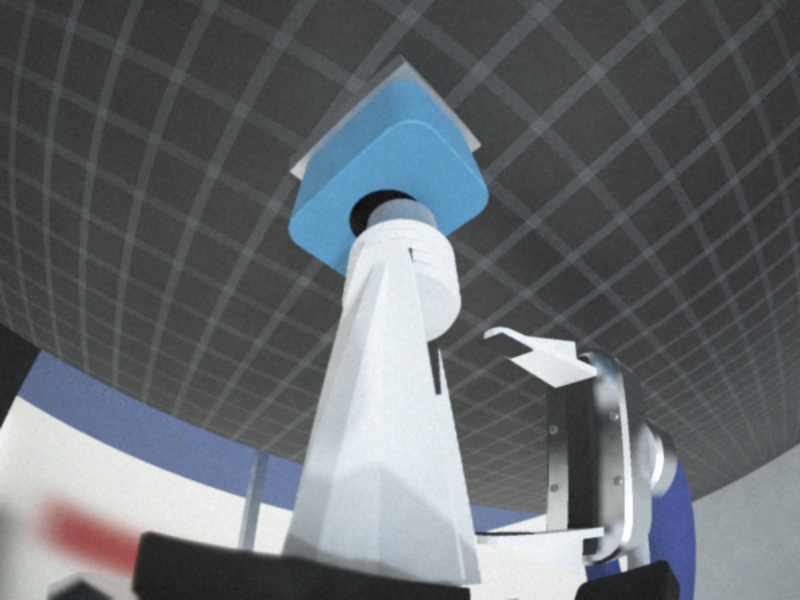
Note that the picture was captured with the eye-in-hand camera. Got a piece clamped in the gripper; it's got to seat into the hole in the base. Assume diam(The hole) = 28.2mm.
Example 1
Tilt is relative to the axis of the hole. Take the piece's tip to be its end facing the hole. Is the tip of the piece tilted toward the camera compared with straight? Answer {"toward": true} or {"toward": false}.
{"toward": false}
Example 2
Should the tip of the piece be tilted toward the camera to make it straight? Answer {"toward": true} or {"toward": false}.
{"toward": true}
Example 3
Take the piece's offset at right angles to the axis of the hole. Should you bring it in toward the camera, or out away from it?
Out away from it
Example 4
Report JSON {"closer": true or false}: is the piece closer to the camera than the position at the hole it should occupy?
{"closer": true}
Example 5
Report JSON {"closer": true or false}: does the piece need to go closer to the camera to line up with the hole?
{"closer": false}
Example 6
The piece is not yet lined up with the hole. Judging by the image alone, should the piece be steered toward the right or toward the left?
Toward the left
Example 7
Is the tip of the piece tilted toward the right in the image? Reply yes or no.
yes
